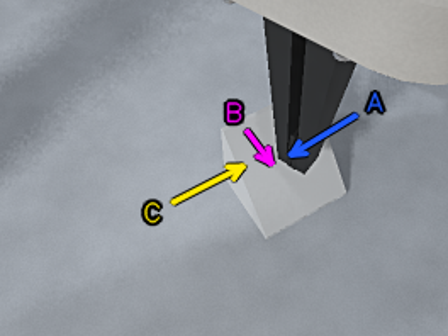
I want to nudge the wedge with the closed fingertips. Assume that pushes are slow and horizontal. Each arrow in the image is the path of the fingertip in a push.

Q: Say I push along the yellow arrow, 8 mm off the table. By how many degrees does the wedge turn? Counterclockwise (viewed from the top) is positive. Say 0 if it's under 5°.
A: -11

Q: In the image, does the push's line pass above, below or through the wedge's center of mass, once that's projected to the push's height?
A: Above it

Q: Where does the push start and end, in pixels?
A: From (173, 202) to (242, 166)
